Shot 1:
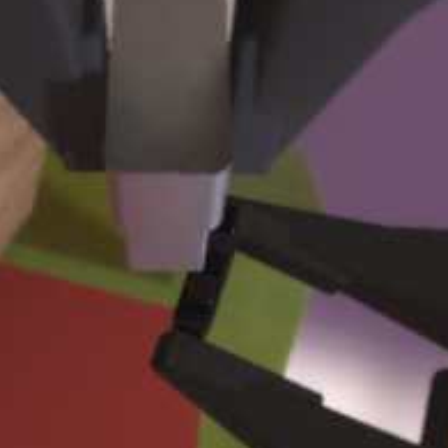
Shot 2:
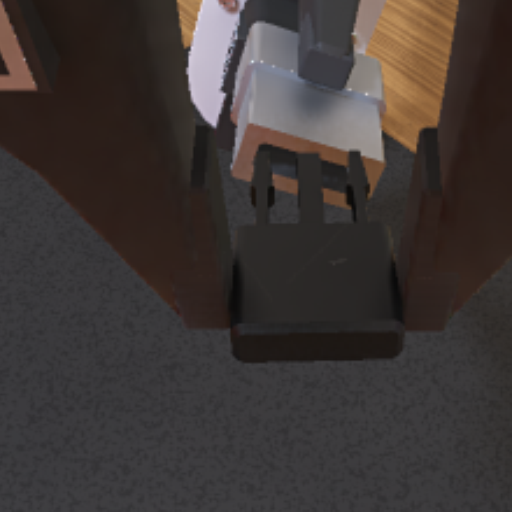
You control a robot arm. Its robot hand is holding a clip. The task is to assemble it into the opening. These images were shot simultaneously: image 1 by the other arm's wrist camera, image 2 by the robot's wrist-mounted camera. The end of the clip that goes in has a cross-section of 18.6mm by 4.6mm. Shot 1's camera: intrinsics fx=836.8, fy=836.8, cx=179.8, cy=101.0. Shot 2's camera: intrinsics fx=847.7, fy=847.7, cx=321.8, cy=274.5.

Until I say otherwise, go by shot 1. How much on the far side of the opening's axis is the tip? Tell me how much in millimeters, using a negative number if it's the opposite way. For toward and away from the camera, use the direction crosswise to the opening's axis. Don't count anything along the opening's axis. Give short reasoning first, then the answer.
Shot 1: tip at (217, 239), opening at (165, 194)
Shot 2: tip at (308, 162), opening at (307, 169)
Let g be the gap along the axis, d the offset away from shot 1's camera, and s the offset to the right in shot 1
s ≈ 9.4 mm
In shot 1 it looks 7.5 mm out along the axis: 0.42 g - 0.91 d + 0.07 s = 7.5
In shot 2 it looks -1.2 mm out along the axis: 0.56 g + 0.18 d - 0.8 s = -1.2
Solving: g = 11.9 mm, d = -2.0 mm
Answer: -2.0
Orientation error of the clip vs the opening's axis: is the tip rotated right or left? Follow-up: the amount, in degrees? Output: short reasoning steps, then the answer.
Tip at (217, 239)
30 mm back along its center line: (204, 287)
If it were straight, that would be at (208, 294)
The difference has a component of 5.0 px left
At about 4.9 px/mm, that's 5.0 / 4.9 = 1.0 mm
Its tail end leans asin(1.0 / 30) = 2° that way, so its tip points right
Answer: 2° right
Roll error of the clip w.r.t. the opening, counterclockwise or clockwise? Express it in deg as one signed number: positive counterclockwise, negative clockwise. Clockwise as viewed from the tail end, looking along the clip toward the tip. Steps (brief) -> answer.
Across its tip, its midline runs from (205, 234) to (230, 243)
Matched to the opening, that would run from (204, 238) to (231, 239)
So it's rolled about 19° counterclockwise
Answer: 19
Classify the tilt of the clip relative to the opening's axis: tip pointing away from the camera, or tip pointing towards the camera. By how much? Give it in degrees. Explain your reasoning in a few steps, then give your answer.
Tip at (217, 239)
30 mm back along its center line: (204, 287)
If it were straight, that would be at (208, 294)
The difference has a component of 6.5 px away from the camera
At about 4.75 px/mm, that's 6.5 / 4.75 = 1.4 mm
Its tail end leans asin(1.4 / 30) = 3° that way, so its tip points towards the camera
Answer: 3° towards
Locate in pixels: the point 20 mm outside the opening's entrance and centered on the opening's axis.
(164, 240)
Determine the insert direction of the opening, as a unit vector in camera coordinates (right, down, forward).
[0.03, -0.52, -0.86]
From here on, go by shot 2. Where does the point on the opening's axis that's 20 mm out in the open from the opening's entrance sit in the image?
(307, 239)
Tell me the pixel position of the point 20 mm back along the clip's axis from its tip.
(312, 243)
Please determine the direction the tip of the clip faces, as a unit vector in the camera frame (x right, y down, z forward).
[-0.04, -0.69, 0.72]
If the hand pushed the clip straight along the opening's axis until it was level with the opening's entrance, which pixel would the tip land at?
(308, 123)
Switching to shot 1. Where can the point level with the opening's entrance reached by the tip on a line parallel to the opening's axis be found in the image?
(222, 211)
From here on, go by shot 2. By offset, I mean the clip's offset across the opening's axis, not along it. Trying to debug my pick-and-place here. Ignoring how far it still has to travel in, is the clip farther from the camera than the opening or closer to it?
Closer
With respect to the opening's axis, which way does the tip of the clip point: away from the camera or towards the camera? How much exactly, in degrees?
2° towards
